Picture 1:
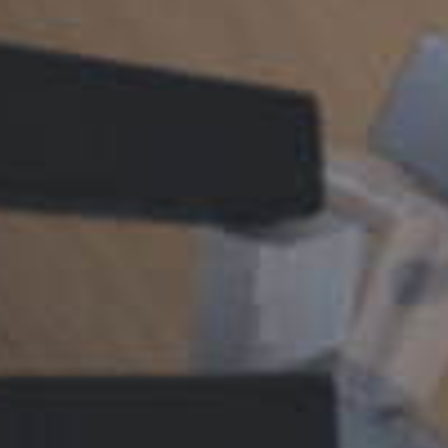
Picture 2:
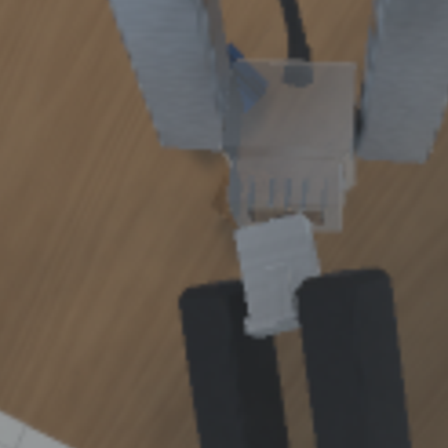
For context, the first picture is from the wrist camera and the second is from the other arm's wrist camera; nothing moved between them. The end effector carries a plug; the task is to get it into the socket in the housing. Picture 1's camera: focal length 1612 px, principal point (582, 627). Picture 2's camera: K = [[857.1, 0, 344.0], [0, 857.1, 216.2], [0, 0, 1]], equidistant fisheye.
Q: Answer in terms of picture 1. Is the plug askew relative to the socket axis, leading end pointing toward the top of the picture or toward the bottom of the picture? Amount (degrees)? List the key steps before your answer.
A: Leading end at (333, 275)
10 mm back along its center line: (264, 297)
If it were straight, that would be at (281, 272)
The difference has a component of 25.6 px toward the bottom of the picture
At about 12.78 px/mm, that's 25.6 / 12.78 = 2.0 mm
Its rear end leans asin(2.0 / 10) = 12° that way, so its leading end points toward the top of the picture
Answer: up, 12°
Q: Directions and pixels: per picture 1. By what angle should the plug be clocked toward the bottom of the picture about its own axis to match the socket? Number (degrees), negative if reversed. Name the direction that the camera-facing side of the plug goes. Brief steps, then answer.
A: Across its leading end, its midline runs from (325, 333) to (341, 215)
Matched to the socket, that would run from (317, 329) to (349, 218)
So it's rolled about 9° toward the top of the picture
Answer: +9
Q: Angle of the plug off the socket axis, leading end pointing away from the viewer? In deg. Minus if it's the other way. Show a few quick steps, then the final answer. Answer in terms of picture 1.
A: Leading end at (333, 275)
10 mm back along its center line: (264, 297)
If it were straight, that would be at (281, 272)
The difference has a component of 18.3 px away from the viewer
At about 11.43 px/mm, that's 18.3 / 11.43 = 1.6 mm
Its rear end leans asin(1.6 / 10) = 9° that way, so its leading end points toward the viewer
Answer: -9
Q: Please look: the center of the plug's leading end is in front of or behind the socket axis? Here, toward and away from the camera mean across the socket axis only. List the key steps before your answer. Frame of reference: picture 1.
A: Picture 1: leading end at (333, 275), socket at (310, 277)
Picture 2: leading end at (272, 225), socket at (286, 217)
Let g be the gap along the axis, d the offset away from picture 1's camera, and s the offset downward in picture 1
s ≈ -0.3 mm
In picture 1 it looks -2.0 mm out along the axis: 0.42 g + 0.91 d = -2.0
In picture 2 it looks 1.3 mm out along the axis: 0.94 g + 0.3 d - 0.18 s = 1.3
Solving: g = 2.4 mm, d = -3.3 mm
Answer: in front
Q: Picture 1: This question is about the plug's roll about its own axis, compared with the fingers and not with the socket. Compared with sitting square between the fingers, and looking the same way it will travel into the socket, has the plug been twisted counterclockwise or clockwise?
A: clockwise
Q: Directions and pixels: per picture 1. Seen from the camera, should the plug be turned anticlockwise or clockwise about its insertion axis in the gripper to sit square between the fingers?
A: Anticlockwise
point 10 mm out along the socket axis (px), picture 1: (257, 274)
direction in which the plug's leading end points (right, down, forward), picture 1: [0.43, -0.36, 0.83]
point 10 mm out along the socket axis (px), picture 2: (281, 280)
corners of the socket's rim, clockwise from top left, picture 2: (246, 208), (321, 211), (324, 225), (252, 222)
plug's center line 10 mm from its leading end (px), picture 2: (284, 290)
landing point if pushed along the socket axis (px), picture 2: (273, 209)
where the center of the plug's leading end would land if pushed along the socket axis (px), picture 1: (345, 275)
